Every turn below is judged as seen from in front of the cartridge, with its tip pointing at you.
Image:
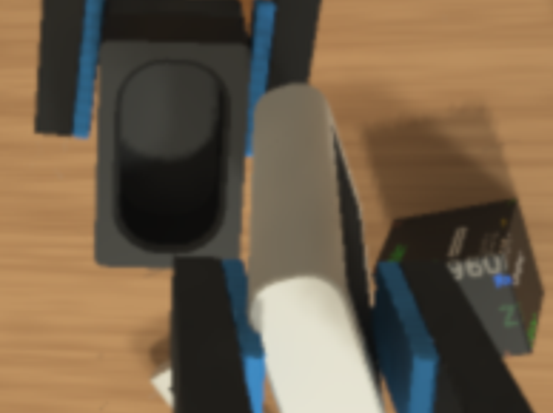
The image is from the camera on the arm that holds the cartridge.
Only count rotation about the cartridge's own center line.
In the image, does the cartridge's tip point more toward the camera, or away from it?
Away
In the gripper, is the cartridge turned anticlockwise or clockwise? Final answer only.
Clockwise
